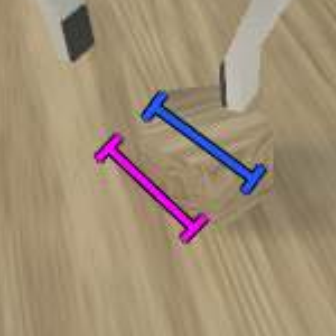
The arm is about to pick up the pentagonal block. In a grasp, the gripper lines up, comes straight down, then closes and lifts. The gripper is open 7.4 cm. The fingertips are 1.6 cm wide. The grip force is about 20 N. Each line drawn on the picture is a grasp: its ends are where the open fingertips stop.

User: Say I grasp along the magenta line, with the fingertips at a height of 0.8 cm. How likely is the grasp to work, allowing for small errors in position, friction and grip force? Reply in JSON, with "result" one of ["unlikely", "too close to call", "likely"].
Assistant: {"result": "unlikely"}
